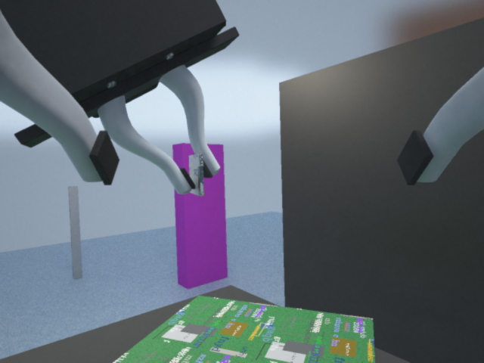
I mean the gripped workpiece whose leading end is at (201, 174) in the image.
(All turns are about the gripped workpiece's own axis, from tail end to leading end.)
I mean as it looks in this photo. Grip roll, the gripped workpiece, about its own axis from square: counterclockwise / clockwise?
Clockwise
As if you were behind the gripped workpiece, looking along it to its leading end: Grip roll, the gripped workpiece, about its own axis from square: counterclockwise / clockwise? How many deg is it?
31° counterclockwise
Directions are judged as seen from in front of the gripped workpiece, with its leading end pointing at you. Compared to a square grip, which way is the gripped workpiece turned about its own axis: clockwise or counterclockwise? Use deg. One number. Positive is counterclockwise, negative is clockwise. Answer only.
-31
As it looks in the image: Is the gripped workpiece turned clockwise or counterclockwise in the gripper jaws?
Clockwise
